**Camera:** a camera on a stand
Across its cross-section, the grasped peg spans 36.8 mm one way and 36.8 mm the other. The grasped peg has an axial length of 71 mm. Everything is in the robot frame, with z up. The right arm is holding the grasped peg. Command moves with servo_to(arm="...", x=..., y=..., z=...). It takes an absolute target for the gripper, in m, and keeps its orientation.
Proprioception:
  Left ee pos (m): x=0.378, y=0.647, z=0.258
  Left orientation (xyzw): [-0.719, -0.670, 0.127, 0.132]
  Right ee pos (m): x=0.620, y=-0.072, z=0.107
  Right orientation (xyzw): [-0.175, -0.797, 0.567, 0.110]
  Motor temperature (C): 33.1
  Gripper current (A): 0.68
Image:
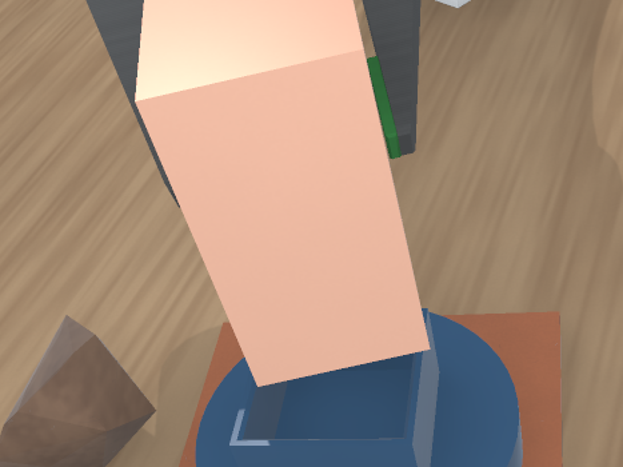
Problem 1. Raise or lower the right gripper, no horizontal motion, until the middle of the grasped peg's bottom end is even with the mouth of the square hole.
servo_to(arm="right", x=0.620, y=-0.072, z=0.085)
